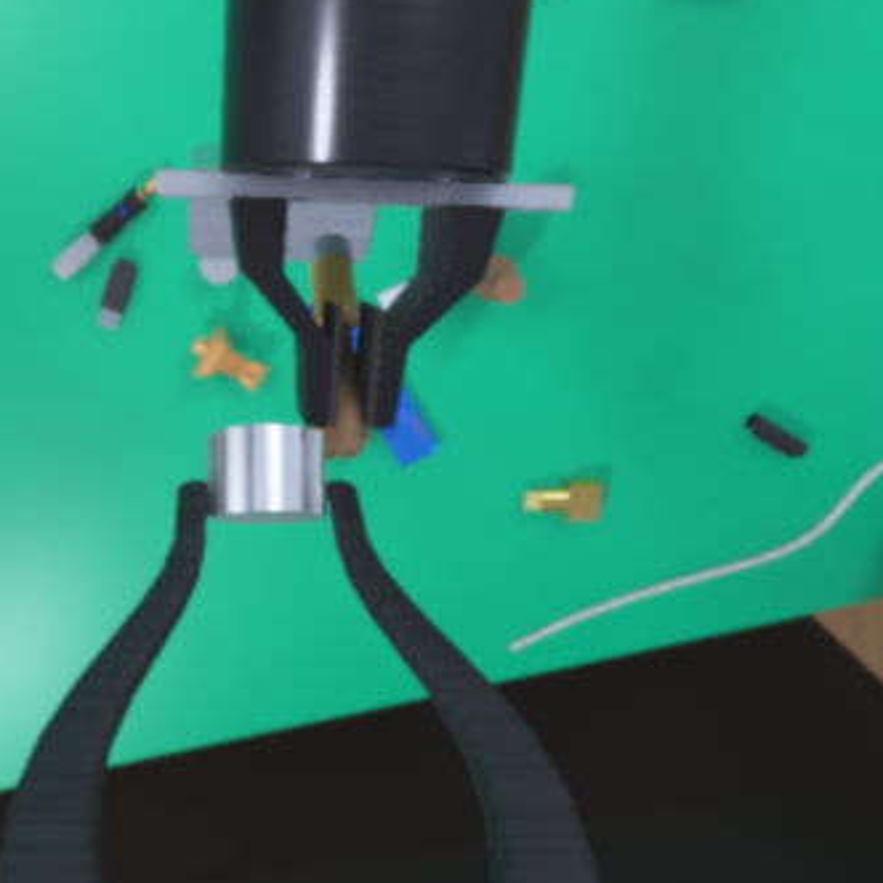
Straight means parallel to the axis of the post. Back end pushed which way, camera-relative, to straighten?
Toward the camera.
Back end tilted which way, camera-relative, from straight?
Away from the camera.
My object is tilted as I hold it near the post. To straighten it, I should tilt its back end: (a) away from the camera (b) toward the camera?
b
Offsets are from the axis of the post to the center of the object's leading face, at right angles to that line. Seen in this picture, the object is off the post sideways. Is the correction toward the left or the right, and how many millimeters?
Toward the right, 18.8 mm
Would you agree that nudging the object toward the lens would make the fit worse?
Yes
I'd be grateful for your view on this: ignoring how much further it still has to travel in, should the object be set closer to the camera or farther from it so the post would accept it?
farther
